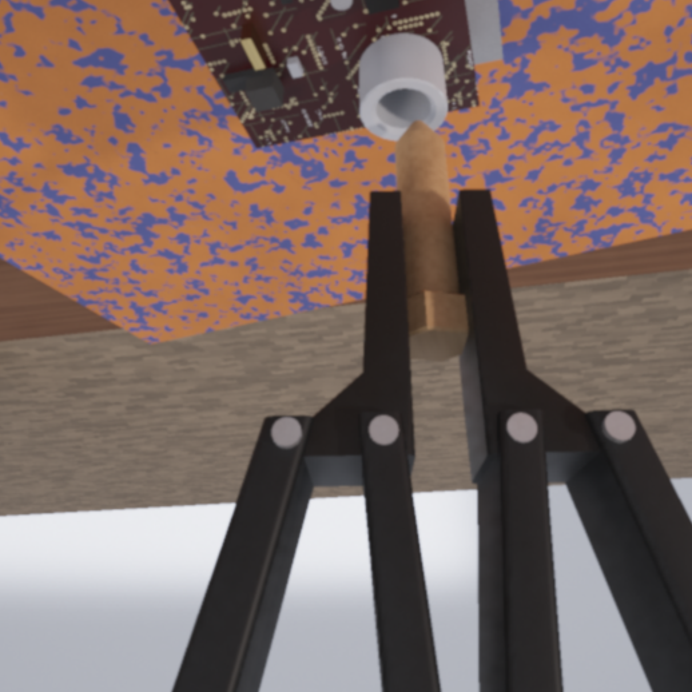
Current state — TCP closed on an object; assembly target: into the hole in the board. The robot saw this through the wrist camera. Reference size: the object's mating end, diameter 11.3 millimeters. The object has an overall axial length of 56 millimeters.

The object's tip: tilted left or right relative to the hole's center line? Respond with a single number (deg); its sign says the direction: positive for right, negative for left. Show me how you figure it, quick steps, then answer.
Tip at (417, 124)
50 mm back along its center line: (432, 318)
If it were straight, that would be at (432, 318)
The difference has a component of 0.0 px left
At about 5.18 px/mm, that's 0.0 / 5.18 = 0.0 mm
Its back end leans asin(0.0 / 50) = 0° that way
=> 0

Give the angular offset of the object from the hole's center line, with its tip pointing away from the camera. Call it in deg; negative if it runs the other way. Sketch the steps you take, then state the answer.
Tip at (417, 124)
50 mm back along its center line: (432, 318)
If it were straight, that would be at (432, 318)
The difference has a component of 0.0 px away from the camera
At about 2.27 px/mm, that's 0.0 / 2.27 = 0.0 mm
Its back end leans asin(0.0 / 50) = 0° that way
=> 0

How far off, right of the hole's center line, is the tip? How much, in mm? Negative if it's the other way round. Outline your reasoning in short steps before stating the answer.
Tip at (417, 124), hole at (403, 112)
Gap along the axis ≈ 4.0 mm
Pushed straight in, it lands at (416, 112)
Its miss has a component of 13.2 px right
Scale that way ≈ 4.28 px/mm
Offset = 13.2 / 4.28 = 3.1 mm
=> 3.1

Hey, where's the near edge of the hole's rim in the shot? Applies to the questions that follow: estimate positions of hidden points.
(402, 92)

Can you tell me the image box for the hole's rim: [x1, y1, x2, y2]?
[376, 92, 431, 131]

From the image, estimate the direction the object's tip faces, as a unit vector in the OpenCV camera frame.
[-0.01, -0.87, 0.50]

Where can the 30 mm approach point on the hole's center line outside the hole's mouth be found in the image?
(410, 217)
